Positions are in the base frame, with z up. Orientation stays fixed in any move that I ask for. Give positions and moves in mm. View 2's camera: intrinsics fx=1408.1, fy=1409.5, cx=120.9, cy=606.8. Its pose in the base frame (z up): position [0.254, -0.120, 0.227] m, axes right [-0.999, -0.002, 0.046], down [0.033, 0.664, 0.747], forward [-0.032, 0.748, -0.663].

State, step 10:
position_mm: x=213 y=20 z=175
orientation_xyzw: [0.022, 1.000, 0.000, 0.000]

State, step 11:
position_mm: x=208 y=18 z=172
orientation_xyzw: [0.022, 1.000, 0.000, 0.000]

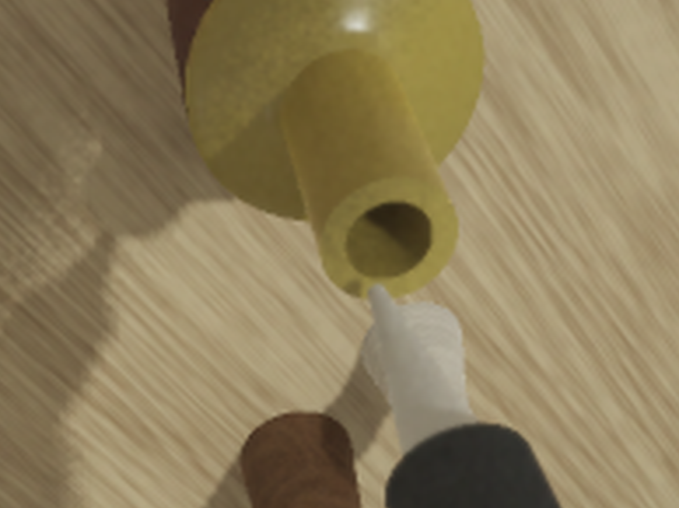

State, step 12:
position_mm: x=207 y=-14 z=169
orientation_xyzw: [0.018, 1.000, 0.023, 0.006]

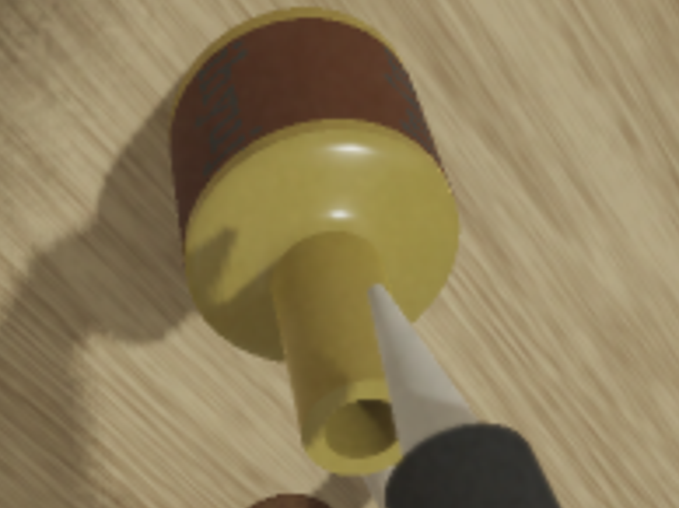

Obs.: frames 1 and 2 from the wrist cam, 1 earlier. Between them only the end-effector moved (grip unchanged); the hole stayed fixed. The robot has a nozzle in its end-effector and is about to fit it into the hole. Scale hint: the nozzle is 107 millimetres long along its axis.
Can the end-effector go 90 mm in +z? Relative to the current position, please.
x=0 y=0 z=90
